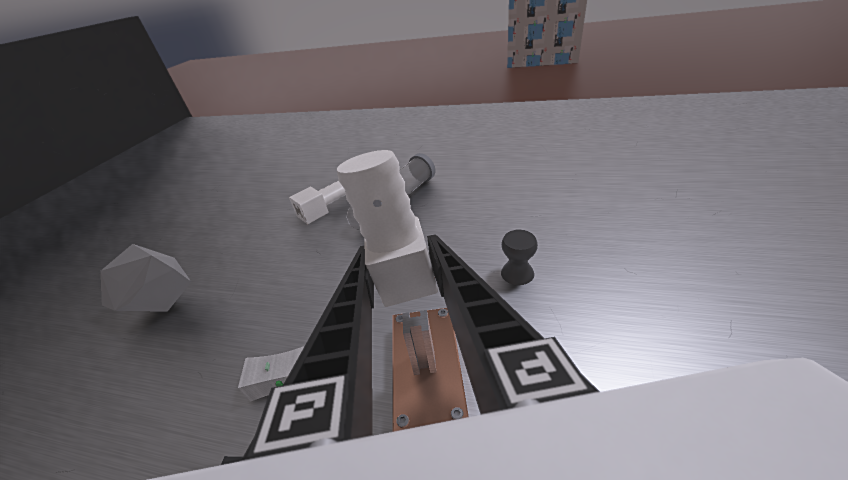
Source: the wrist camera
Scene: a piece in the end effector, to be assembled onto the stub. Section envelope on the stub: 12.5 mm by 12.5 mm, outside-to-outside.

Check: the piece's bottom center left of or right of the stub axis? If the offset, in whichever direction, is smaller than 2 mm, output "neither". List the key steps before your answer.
Bottom at x=408, y=281, stub at x=415, y=321
Gap along the axis ≈ 27.9 mm
Pushed straight on, it lands at x=416, y=320
Its miss has a component of 1.6 px right
Scale that way ≈ 2.03 px/mm
Offset = 1.6 / 2.03 = 0.8 mm
Answer: neither
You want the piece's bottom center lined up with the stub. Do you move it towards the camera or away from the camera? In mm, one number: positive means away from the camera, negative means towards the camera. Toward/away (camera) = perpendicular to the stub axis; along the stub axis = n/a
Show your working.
Bottom at x=408, y=281, stub at x=415, y=321
Gap along the axis ≈ 27.9 mm
Pushed straight on, it lands at x=416, y=320
Its miss has a component of 0.4 px away from the camera
Scale that way ≈ 1.62 px/mm
Offset = 0.4 / 1.62 = 0.2 mm
Answer: -0.2
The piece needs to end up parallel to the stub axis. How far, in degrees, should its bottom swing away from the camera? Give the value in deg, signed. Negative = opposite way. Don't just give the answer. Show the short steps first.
If it were straight, the piece would be seen about 45° from end-on
It's seen about 48° from end-on
Its tail end leans 48 - 45 = 3° away from the camera, so its bottom points towards the camera
Answer: +3
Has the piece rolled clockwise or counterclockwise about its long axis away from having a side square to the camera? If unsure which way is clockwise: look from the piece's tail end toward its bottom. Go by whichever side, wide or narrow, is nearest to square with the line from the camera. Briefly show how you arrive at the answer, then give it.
Across its bottom, its midline runs from x=382, y=288 to x=434, y=274
Square to the camera, that would run from x=382, y=290 to x=433, y=272
So it's rolled about 7° clockwise
Answer: Clockwise
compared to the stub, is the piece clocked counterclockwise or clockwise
counterclockwise
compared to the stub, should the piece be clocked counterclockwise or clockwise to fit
clockwise
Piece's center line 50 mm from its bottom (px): x=373, y=184
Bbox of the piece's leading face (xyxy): [381, 257, 439, 308]
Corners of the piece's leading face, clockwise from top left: x=381, y=271, x=430, y=257, x=439, y=293, x=383, y=308
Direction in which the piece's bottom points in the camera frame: [0.22, 0.77, 0.60]
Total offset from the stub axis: 0.8 mm
